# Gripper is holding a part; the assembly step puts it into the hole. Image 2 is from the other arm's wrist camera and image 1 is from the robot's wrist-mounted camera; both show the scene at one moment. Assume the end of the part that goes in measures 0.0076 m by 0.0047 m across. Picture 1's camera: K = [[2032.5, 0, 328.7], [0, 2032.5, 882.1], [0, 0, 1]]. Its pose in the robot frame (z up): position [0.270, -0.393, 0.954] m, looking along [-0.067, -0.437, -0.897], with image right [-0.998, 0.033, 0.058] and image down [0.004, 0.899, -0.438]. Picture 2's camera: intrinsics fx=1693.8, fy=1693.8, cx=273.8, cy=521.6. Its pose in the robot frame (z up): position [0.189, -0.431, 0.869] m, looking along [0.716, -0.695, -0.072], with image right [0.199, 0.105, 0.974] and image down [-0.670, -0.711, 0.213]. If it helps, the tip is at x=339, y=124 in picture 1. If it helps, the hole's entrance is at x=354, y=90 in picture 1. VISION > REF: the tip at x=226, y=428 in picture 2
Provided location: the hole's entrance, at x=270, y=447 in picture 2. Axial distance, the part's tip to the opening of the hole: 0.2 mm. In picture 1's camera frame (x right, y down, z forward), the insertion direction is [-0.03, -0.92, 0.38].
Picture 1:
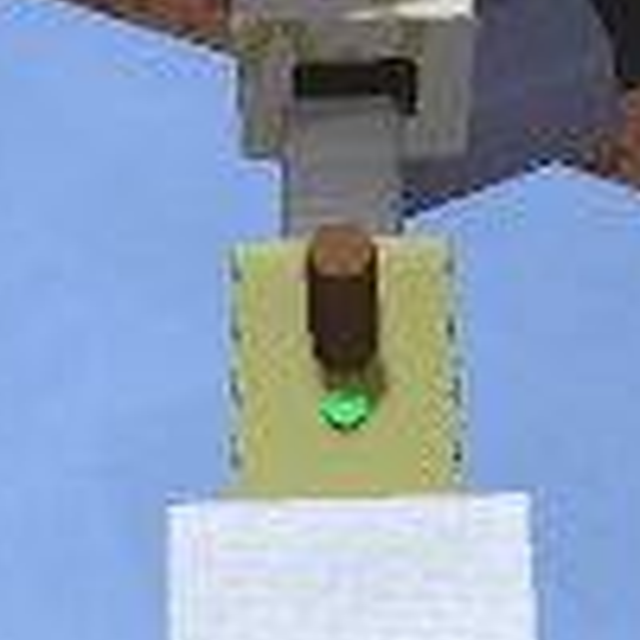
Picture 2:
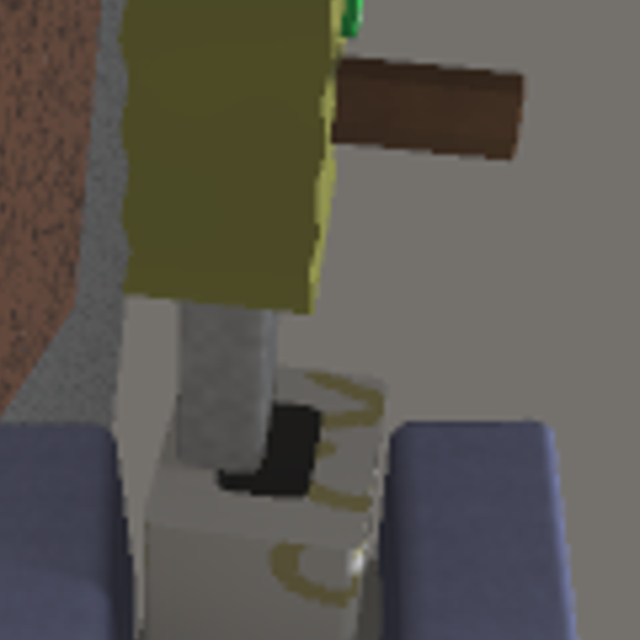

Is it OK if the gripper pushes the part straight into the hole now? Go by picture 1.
No. Move the part 1.0 mm right and 2.6 mm toward the camera. Then guide it straight in.

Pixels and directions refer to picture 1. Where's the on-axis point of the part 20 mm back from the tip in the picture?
x=345, y=382

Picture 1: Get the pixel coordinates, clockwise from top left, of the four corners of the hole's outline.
x=289, y=61, x=419, y=58, x=416, y=119, x=290, y=122

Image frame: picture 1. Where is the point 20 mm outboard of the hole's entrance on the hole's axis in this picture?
x=365, y=352

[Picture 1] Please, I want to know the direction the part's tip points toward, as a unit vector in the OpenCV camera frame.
[-0.02, -0.92, 0.39]

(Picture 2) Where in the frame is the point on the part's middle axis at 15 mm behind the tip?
x=235, y=197

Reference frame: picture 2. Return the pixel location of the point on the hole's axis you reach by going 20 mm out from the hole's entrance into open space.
x=289, y=130

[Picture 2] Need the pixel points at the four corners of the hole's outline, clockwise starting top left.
x=235, y=396, x=325, y=407, x=307, y=501, x=212, y=489

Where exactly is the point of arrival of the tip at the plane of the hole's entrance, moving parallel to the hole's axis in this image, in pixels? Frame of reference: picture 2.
x=226, y=431

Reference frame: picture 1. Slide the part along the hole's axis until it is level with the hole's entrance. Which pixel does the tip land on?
x=339, y=121

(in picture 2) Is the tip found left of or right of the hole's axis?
Left

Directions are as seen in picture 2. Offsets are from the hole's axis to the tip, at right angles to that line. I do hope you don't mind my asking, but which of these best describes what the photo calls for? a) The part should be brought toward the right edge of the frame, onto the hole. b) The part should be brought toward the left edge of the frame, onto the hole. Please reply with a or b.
a
